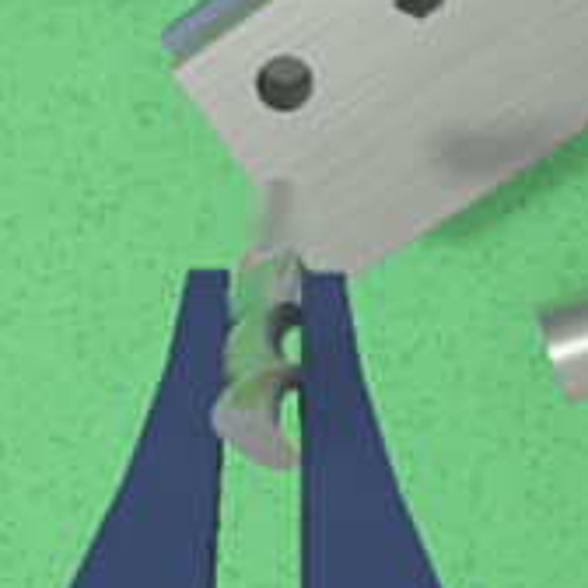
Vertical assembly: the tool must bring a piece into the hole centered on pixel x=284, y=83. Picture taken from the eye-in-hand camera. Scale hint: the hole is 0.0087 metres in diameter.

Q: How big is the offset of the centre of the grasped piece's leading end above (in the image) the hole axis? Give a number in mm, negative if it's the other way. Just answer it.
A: -8.8
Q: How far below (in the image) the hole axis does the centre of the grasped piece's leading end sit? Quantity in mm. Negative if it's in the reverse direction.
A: 8.8
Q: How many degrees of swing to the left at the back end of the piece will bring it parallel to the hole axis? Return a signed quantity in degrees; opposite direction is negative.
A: -1
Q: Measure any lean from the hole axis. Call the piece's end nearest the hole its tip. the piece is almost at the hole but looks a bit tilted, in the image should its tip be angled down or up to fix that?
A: its tip should be angled up.
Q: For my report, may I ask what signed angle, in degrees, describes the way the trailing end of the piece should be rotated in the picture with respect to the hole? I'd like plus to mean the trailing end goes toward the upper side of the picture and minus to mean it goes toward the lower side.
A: -5°
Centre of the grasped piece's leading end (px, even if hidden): (278, 206)
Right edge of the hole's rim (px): (313, 84)
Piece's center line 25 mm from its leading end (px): (274, 249)
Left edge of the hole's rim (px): (255, 83)
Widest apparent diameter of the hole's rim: 58 px
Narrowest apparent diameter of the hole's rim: 57 px
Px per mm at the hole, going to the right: 6.7
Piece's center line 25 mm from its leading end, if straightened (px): (276, 267)
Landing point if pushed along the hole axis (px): (280, 141)
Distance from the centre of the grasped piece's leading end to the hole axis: 8.8 mm
